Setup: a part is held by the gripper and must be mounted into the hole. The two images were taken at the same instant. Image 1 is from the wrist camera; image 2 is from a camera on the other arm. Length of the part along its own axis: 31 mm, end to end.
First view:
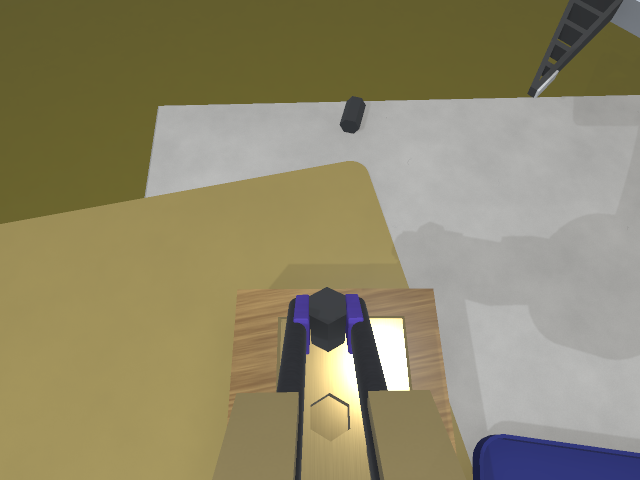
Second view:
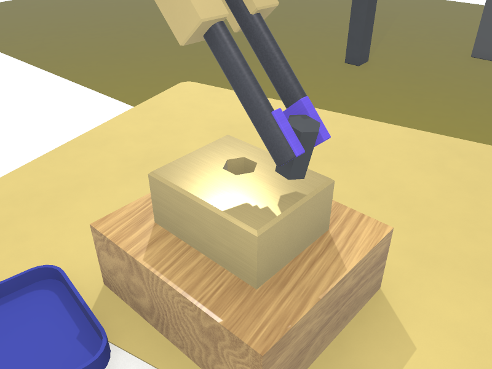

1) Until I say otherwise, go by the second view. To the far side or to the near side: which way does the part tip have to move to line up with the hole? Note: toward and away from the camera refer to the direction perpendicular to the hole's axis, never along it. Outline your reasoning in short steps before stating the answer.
Lower end at [290, 170], hole at [240, 165]
Gap along the axis ≈ 12.4 mm
Pushed straight in, it lands at [289, 188]
Its miss has a component of 21.1 px to the near side
Scale that way ≈ 0.87 px/mm
Offset = 21.1 / 0.87 = 24.3 mm
Answer: Far side
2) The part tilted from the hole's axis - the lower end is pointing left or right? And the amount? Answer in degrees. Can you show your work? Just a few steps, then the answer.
Lower end at [290, 170]
30 mm back along its center line: [303, 125]
If it were straight, that would be at [293, 122]
The difference has a component of 9.4 px right
At about 1.88 px/mm, that's 9.4 / 1.88 = 5.0 mm
Its back end leans asin(5.0 / 30) = 10° that way, so its lower end points left
Answer: 10 deg left
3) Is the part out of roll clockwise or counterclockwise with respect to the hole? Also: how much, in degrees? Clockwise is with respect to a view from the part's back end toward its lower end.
0 deg
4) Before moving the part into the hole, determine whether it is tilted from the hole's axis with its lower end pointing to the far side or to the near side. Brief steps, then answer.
Lower end at [290, 170]
30 mm back along its center line: [303, 125]
If it were straight, that would be at [293, 122]
The difference has a component of 2.1 px to the near side
At about 0.82 px/mm, that's 2.1 / 0.82 = 2.6 mm
Its back end leans asin(2.6 / 30) = 5° that way, so its lower end points to the far side
Answer: Far side
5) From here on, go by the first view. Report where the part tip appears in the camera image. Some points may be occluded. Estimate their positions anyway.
[327, 334]
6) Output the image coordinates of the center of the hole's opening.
[330, 416]
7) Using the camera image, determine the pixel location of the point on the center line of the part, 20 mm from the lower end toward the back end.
[327, 316]
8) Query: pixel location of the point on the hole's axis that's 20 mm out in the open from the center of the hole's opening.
[332, 413]
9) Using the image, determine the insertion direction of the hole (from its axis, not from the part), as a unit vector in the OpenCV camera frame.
[-0.03, 0.45, 0.89]
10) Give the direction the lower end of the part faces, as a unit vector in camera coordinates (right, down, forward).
[0.02, 0.60, 0.80]
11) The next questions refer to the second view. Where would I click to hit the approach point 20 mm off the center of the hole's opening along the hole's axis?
[239, 137]
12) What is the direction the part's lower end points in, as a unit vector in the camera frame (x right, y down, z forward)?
[-0.16, 0.77, 0.62]
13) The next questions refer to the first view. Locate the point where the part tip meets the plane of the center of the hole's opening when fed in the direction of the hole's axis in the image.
[326, 339]
